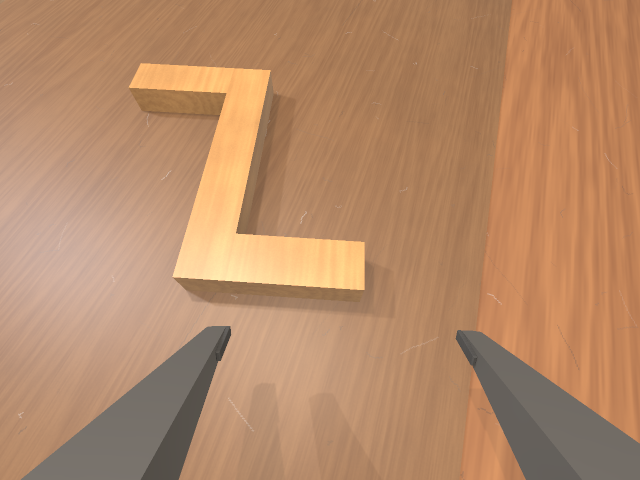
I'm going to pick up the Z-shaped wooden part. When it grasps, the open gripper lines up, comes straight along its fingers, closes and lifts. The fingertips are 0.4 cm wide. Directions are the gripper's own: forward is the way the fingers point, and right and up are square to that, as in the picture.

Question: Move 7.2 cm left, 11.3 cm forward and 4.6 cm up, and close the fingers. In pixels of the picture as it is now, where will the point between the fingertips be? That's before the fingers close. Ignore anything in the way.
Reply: [225, 160]

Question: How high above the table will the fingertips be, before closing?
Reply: 0.5 cm

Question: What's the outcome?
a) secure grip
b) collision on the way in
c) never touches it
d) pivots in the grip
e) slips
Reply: a

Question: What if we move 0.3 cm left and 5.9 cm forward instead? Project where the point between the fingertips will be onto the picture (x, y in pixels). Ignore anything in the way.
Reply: [331, 263]

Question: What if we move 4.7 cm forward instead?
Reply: [338, 273]

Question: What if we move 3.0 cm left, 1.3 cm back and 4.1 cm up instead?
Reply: [251, 243]

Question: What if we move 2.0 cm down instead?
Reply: [341, 373]

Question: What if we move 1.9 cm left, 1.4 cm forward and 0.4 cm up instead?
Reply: [295, 301]
